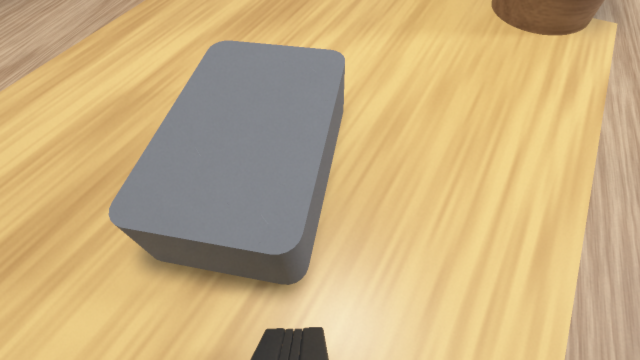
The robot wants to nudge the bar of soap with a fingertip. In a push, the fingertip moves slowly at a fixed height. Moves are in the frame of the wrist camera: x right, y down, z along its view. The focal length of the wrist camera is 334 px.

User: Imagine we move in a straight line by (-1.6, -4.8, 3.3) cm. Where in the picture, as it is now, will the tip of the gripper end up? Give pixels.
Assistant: (258, 173)

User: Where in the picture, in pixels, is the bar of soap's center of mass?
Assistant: (252, 146)

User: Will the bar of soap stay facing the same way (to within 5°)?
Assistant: Yes

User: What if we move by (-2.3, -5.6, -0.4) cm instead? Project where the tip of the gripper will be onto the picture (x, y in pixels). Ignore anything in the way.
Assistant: (208, 141)

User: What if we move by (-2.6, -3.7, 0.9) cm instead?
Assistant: (212, 210)
